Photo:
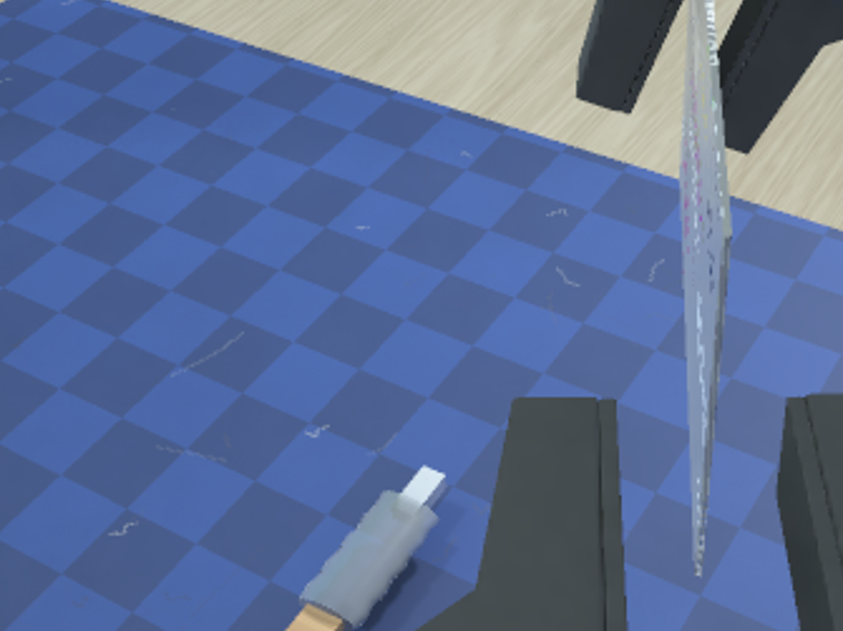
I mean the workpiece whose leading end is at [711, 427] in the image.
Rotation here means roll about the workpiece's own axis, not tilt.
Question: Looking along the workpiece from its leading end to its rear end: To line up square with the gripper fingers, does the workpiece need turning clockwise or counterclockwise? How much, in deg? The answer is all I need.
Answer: clockwise, 20.3 degrees
